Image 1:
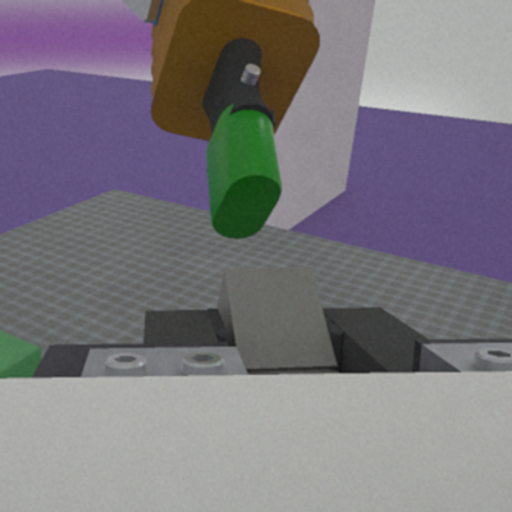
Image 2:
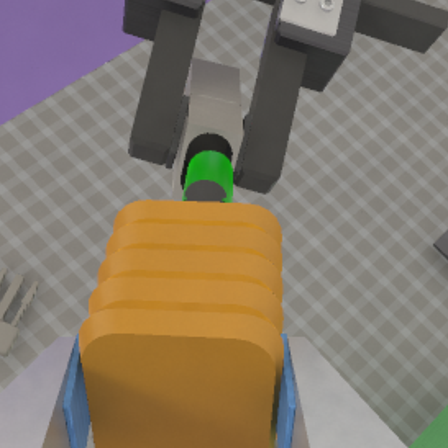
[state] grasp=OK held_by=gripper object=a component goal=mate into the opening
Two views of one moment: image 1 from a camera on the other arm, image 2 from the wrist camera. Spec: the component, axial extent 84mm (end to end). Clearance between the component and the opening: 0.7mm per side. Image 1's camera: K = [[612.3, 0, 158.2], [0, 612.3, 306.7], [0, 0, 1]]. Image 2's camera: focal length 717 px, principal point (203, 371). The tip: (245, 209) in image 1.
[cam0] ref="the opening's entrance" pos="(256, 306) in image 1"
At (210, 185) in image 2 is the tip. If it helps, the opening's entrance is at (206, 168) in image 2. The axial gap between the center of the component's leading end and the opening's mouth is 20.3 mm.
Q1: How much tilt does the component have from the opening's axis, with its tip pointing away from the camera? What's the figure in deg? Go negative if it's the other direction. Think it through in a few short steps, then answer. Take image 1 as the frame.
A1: Tip at (245, 209)
50 mm back along its center line: (229, 65)
If it were straight, that would be at (217, 64)
The difference has a component of 3.3 px away from the camera
At about 3.48 px/mm, that's 3.3 / 3.48 = 0.9 mm
Its tail end leans asin(0.9 / 50) = 1° that way, so its tip points toward the camera
So: -1

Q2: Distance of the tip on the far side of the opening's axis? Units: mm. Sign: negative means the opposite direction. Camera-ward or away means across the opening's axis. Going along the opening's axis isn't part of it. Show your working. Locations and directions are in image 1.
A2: Image 1: tip at (245, 209), opening at (256, 306)
Image 2: tip at (210, 185), opening at (206, 168)
Let g be the gap along the axis, d the offset away from image 1's camera, and s the offset to the right in image 1
s ≈ 1.5 mm
In image 1 it looks 20.0 mm out along the axis: 0.83 g - 0.56 d = 20.0
In image 2 it looks 4.2 mm out along the axis: 0.45 g + 0.79 d - 0.42 s = 4.2
Solving: g = 20.4 mm, d = -5.5 mm
So: -5.5

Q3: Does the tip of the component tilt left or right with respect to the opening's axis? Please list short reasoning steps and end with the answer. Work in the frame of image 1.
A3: Tip at (245, 209)
50 mm back along its center line: (229, 65)
If it were straight, that would be at (217, 64)
The difference has a component of 11.5 px right
At about 4.04 px/mm, that's 11.5 / 4.04 = 2.8 mm
Its tail end leans asin(2.8 / 50) = 3° that way, so its tip points left
So: left

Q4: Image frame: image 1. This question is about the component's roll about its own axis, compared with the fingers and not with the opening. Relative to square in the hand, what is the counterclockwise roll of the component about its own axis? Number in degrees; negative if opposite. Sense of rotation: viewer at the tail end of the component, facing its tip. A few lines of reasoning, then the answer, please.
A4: Across its tip, its midline runs from (220, 204) to (270, 213)
Square in the fingers, that would run from (220, 204) to (270, 213)
So it's rolled about 0°
So: 0

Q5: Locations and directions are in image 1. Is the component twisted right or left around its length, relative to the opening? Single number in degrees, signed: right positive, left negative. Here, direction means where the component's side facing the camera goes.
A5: 13
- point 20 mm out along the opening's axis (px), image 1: (242, 229)
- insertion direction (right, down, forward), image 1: [0.06, 0.82, -0.57]
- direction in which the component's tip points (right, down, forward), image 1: [0.00, 0.82, -0.58]
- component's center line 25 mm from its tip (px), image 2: (203, 236)
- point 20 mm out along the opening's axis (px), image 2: (205, 203)
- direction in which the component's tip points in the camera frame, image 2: [0.07, -0.67, 0.74]
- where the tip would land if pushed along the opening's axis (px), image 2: (210, 149)
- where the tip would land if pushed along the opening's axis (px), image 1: (261, 288)
